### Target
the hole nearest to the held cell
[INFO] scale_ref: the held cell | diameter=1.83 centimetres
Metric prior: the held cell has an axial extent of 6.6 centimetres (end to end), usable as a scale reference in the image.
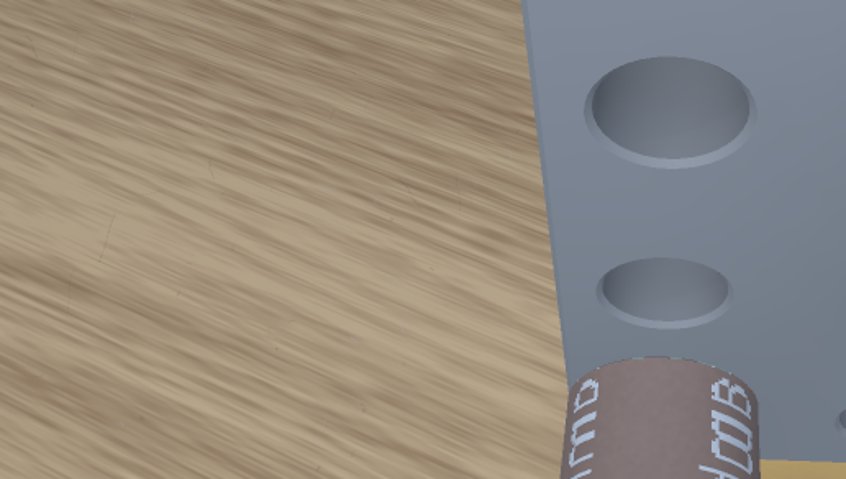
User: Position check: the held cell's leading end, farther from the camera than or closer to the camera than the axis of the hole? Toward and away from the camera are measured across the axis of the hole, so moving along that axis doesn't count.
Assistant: closer

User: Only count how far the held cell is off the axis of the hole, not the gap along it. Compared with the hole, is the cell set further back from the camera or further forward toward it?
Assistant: Further forward

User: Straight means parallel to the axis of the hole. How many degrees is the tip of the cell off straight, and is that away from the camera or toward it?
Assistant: 2°, away from the camera

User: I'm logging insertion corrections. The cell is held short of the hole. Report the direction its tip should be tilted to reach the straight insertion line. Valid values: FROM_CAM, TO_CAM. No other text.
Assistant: TO_CAM
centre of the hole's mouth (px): [670, 116]
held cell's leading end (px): [662, 402]
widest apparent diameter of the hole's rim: 158 px
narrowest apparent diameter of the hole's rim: 102 px
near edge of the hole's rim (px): [671, 62]
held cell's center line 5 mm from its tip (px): [661, 452]
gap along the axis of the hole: 38.0 mm
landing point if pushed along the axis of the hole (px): [671, 103]
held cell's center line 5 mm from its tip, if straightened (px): [661, 453]
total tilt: 3 degrees
